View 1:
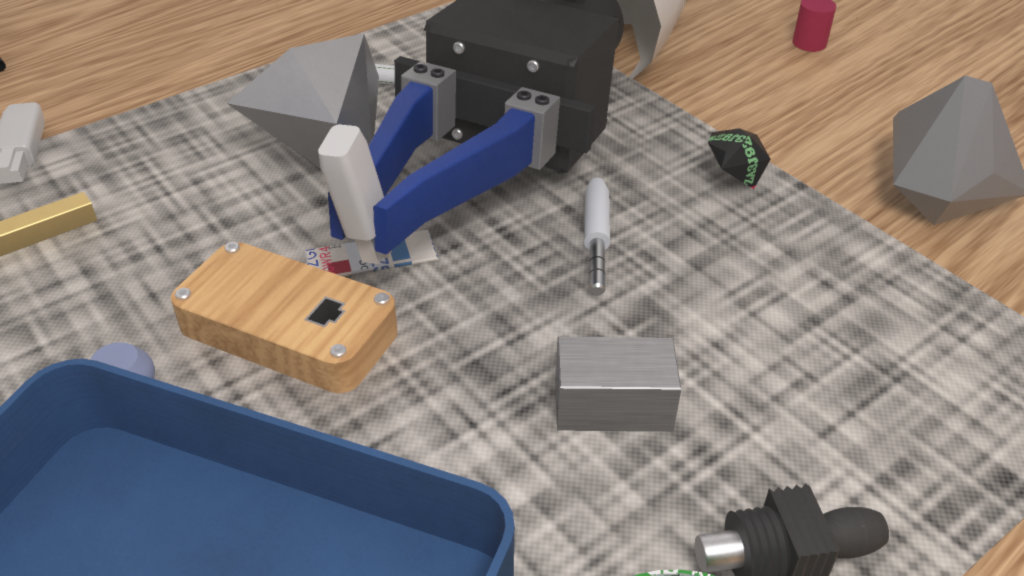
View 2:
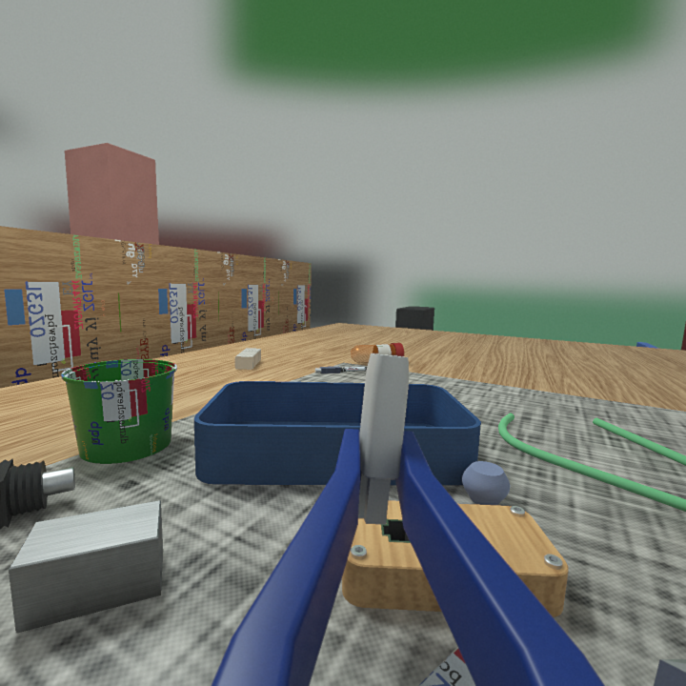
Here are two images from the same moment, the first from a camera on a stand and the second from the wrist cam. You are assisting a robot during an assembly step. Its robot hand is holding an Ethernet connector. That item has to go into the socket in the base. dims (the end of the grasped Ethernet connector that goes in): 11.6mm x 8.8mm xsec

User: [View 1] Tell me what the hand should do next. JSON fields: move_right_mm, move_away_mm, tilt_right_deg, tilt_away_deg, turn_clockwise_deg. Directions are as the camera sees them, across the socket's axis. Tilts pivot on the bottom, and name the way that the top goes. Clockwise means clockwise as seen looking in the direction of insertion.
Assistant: {"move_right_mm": -21.3, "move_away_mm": -8.4, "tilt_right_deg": 9, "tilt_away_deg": 5, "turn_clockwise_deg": 8}
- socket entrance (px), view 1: [325, 311]
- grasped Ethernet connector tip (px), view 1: [376, 251]
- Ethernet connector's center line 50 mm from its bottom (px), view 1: [341, 147]
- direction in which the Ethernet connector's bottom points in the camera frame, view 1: [0.12, 0.64, 0.76]
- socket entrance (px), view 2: [398, 530]
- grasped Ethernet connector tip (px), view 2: [371, 516]
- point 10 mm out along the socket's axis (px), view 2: [400, 506]
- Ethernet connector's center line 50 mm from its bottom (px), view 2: [387, 365]
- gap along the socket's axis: 18 mm
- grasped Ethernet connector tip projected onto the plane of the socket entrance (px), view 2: [369, 565]
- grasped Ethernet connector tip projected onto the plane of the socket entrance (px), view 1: [380, 288]
